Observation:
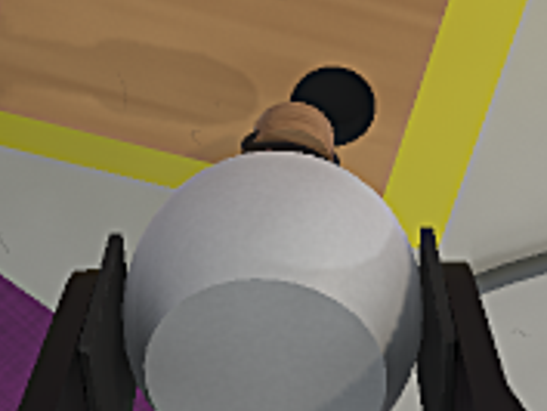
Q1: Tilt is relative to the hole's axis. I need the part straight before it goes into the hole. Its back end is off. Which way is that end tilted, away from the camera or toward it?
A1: Away from the camera.
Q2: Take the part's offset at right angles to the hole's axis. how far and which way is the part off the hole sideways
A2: 6.4 mm left
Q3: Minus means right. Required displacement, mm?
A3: -6.4 mm
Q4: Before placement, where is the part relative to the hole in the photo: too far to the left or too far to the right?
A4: It's too far to the left.
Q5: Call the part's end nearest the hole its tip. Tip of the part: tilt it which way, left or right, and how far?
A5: 3° to the left
